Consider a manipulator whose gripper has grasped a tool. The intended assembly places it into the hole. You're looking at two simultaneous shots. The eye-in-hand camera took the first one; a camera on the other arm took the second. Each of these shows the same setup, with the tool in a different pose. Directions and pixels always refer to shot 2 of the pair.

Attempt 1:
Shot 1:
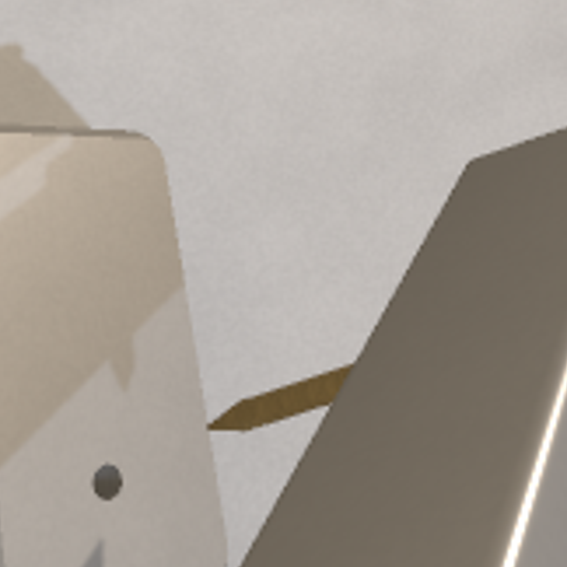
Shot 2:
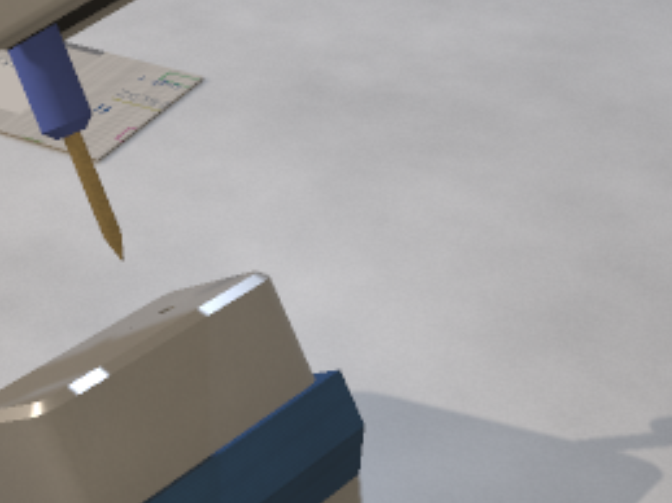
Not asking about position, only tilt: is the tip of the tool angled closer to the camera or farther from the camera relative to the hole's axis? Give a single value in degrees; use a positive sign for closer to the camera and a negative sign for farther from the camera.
0
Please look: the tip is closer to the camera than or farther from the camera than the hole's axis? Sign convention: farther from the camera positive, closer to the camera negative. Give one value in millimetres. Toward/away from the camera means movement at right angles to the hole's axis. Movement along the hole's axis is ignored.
1.2

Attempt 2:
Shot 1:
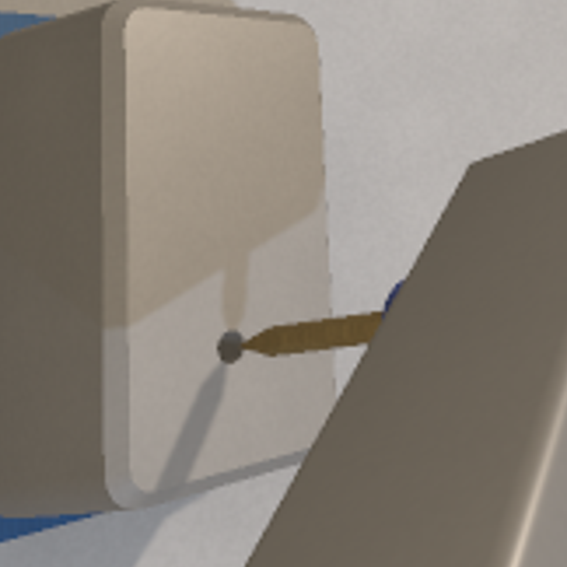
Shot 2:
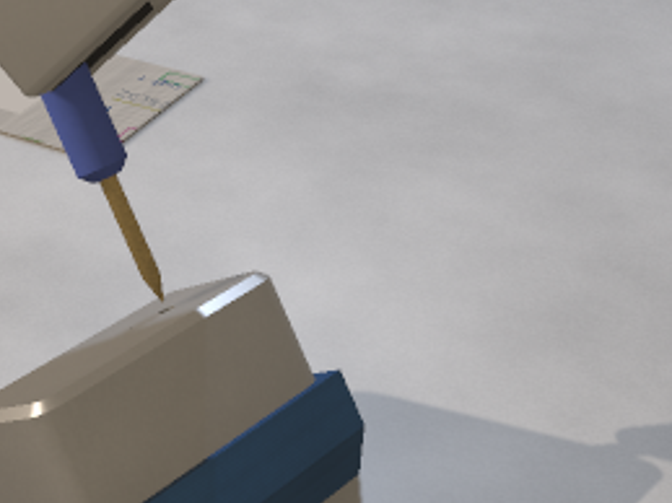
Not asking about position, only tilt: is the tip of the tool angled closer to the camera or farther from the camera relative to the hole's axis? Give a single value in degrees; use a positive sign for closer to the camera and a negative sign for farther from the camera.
0
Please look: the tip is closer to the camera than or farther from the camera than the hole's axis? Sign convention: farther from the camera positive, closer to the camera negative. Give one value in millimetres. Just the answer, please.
0.0

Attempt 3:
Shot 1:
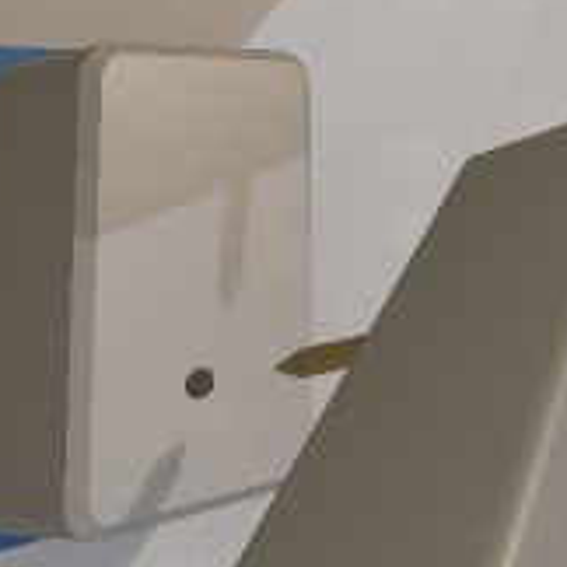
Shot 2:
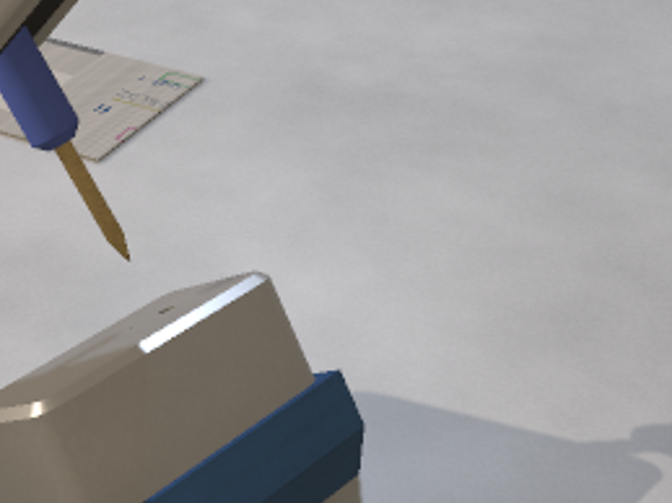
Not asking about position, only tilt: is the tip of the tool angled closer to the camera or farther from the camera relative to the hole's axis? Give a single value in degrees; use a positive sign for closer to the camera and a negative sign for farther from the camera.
-4
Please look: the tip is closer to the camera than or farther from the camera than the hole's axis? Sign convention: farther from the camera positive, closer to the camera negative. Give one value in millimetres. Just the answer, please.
1.4

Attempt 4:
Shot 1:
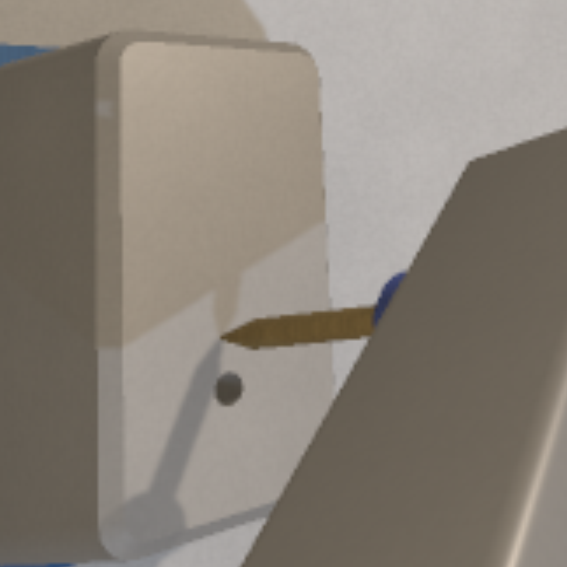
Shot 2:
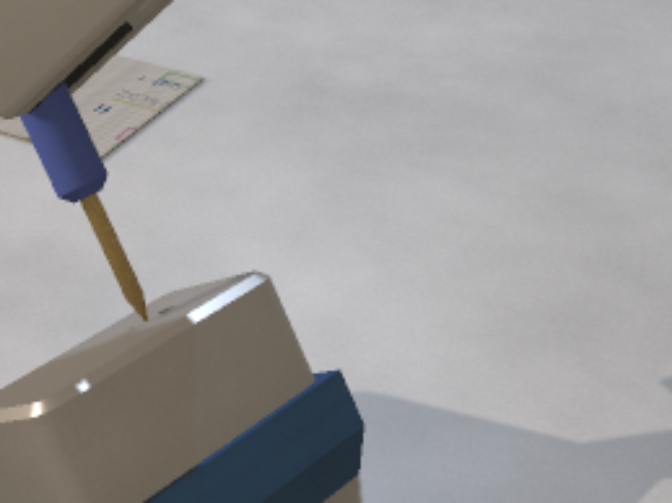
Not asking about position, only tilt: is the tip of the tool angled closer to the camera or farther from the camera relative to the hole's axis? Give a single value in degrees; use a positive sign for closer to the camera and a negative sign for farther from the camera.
3
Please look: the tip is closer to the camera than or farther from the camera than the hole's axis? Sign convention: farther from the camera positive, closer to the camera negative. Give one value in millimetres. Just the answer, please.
-4.0
